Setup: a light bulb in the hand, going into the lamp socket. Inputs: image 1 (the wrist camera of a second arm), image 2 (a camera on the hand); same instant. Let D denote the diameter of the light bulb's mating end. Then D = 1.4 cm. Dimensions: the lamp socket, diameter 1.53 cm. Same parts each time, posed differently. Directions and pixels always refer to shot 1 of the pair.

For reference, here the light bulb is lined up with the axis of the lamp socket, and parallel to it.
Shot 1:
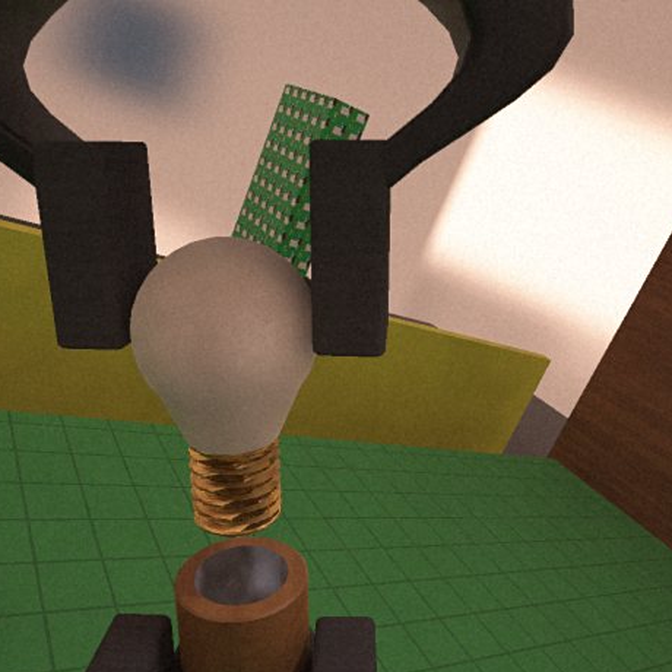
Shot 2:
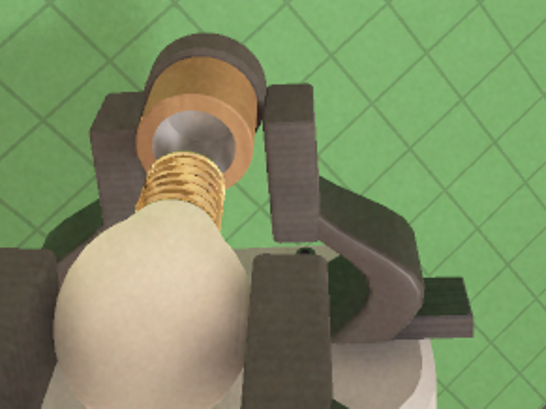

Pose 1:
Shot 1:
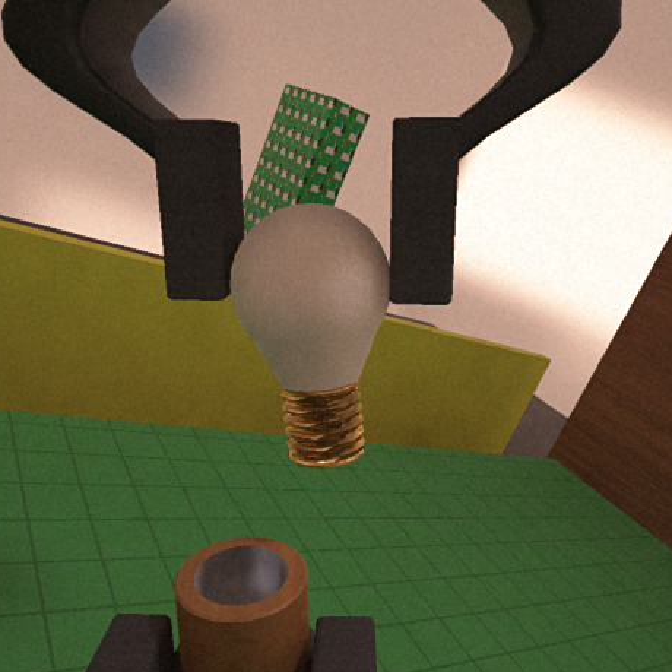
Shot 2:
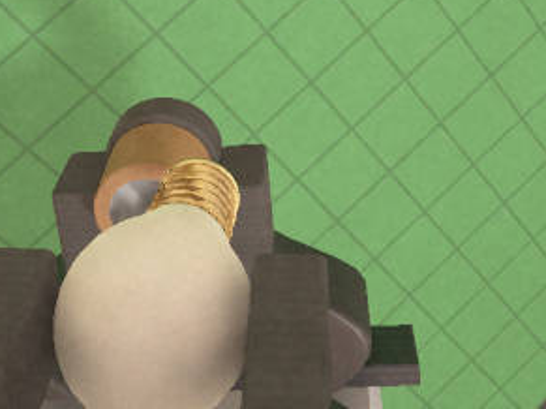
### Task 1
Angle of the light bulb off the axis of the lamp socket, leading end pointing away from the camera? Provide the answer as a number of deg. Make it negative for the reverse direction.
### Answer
-4
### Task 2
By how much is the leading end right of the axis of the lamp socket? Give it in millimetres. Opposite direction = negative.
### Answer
+15.1
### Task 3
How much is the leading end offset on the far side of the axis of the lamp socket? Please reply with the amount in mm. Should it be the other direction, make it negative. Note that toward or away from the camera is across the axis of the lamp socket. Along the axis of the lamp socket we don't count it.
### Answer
+12.6
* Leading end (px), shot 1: (326, 453)
